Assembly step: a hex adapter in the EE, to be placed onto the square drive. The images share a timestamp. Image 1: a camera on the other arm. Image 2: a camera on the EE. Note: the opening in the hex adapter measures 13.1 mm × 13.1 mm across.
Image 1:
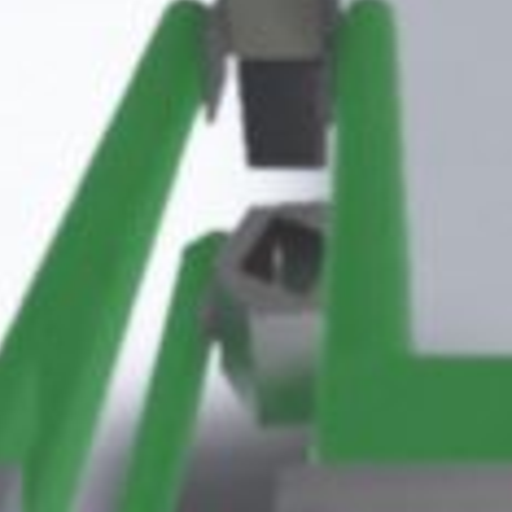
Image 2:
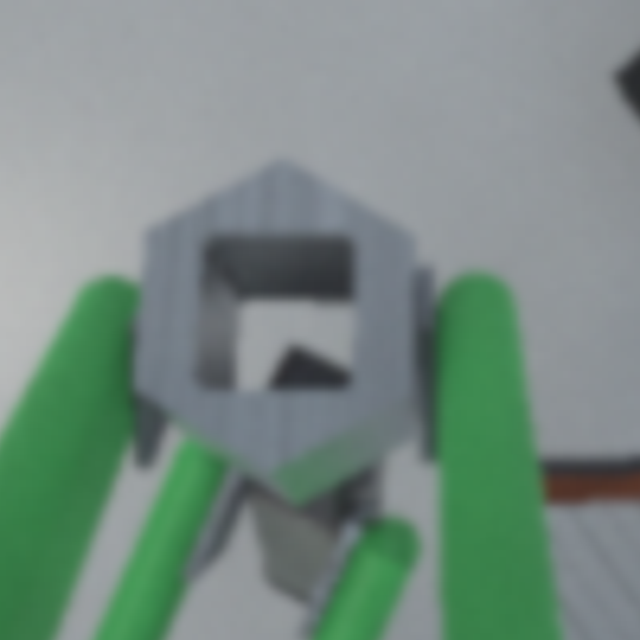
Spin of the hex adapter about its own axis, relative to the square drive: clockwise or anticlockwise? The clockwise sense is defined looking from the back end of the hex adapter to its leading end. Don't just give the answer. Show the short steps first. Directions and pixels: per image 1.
Across its leading end, its midline runs from [229, 230] to [350, 279]
Matched to the square drive, that would run from [220, 254] to [357, 254]
So it's rolled about 25° anticlockwise
=> anticlockwise

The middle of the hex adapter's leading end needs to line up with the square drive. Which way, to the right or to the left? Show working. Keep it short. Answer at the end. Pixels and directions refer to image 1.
Leading end at [289, 254], square drive at [288, 142]
Gap along the axis ≈ 27.0 mm
Pushed straight on, it lands at [282, 156]
Its miss has a component of 7.4 px to the left
Scale that way ≈ 6.5 px/mm
Offset = 7.4 / 6.5 = 1.1 mm
=> right

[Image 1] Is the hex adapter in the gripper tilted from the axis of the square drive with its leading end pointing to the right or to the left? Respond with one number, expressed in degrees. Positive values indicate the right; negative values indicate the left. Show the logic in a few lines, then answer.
Leading end at [289, 254]
30 mm back along its center line: [293, 364]
If it were straight, that would be at [296, 345]
The difference has a component of 3.7 px to the left
At about 5.55 px/mm, that's 3.7 / 5.55 = 0.7 mm
Its back end leans asin(0.7 / 30) = 1° that way, so its leading end points to the right
=> 1

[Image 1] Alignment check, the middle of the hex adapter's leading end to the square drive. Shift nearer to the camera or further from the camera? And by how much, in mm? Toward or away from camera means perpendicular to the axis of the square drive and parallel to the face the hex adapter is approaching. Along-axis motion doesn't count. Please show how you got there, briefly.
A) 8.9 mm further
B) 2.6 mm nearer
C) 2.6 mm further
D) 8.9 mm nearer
Image 1: leading end at [289, 254], square drive at [288, 142]
Image 2: leading end at [303, 368], square drive at [312, 410]
Let g be the gap along the axis, d the offset away from image 1's camera, and s the offset to the right in image 1
s ≈ -1.1 mm
In image 1 it looks 18.0 mm out along the axis: 0.59 g - 0.8 d = 18.0
In image 2 it looks 4.1 mm out along the axis: 0.25 g + 0.76 d + 0.6 s = 4.1
Solving: g = 27.0 mm, d = -2.6 mm
=> C

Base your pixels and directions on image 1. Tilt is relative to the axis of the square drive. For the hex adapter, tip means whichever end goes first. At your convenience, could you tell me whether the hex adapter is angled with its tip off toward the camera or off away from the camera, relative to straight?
Away

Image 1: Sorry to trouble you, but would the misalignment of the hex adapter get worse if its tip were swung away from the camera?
Yes

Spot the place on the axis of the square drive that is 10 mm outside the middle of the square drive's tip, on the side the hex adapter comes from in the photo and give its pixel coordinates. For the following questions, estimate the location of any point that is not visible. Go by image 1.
[291, 180]

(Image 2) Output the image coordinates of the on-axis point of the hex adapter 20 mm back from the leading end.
[286, 332]

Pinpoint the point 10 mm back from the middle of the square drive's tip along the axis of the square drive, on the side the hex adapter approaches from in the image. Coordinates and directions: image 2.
[311, 386]

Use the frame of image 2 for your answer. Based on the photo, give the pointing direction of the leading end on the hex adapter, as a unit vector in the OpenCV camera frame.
[0.00, 0.34, 0.94]

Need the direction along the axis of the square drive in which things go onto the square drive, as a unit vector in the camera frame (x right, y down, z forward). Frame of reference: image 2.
[-0.05, 0.45, 0.89]

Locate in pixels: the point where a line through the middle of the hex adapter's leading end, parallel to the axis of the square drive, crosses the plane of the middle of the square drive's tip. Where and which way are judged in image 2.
[308, 433]

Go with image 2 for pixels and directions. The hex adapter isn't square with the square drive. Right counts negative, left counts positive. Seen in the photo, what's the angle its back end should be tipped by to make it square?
-3°

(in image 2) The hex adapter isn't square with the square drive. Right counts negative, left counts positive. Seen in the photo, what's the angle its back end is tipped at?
3°

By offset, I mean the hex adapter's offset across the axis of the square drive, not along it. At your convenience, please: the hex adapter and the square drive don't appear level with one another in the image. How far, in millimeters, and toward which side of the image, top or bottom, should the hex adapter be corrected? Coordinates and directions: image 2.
Toward the top, 2.7 mm

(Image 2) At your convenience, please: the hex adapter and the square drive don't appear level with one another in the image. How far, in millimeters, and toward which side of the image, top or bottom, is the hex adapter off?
Toward the bottom, 2.7 mm
